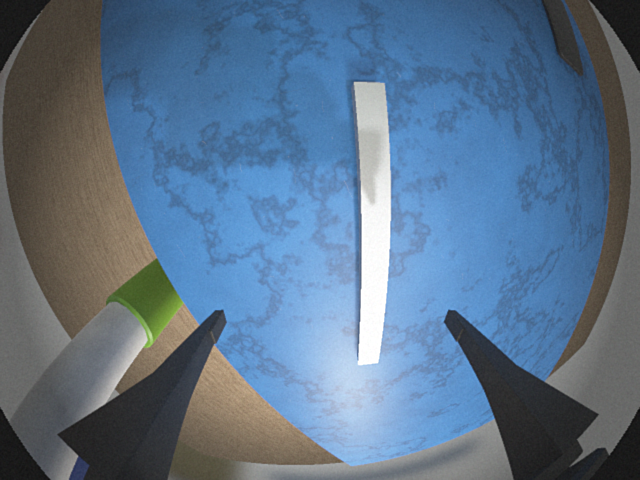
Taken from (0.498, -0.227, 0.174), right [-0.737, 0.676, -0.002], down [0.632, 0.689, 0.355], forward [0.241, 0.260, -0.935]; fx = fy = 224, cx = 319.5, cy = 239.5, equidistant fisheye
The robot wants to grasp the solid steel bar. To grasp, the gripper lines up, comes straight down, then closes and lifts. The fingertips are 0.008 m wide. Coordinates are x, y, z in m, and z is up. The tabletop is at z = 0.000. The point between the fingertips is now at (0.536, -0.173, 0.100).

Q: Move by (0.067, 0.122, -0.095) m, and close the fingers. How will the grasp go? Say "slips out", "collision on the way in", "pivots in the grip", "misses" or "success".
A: pivots in the grip

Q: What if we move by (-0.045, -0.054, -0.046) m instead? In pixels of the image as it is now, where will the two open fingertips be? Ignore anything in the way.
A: (235, 151) and (423, 157)

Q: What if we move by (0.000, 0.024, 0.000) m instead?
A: (264, 345) and (459, 336)
